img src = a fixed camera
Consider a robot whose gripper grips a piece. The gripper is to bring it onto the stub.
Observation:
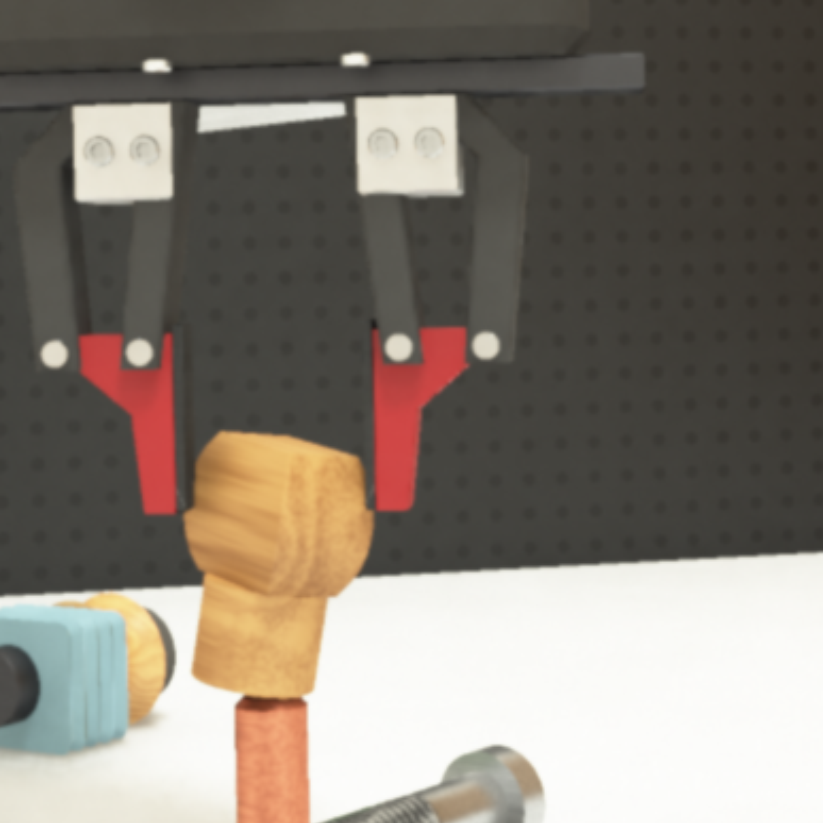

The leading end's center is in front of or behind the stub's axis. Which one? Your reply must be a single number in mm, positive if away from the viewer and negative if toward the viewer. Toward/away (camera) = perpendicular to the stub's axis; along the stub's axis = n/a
+2.8
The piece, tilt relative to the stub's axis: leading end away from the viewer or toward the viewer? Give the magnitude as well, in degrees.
away, 2°
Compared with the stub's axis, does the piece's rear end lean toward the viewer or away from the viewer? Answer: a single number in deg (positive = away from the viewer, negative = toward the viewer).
-2
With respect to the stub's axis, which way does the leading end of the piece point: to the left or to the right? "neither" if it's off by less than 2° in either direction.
left
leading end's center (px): [252, 682]
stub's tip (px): [270, 695]
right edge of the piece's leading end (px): [314, 690]
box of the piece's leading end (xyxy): [190, 666, 314, 698]
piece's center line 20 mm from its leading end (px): [269, 571]
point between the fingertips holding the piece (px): [279, 509]
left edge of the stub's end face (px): [242, 696]
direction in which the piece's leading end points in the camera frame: [-0.15, 0.99, 0.03]
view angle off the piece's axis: 78°
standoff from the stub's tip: 2.1 mm
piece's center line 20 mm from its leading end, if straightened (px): [249, 569]
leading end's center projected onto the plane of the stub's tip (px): [252, 693]
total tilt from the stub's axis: 10°
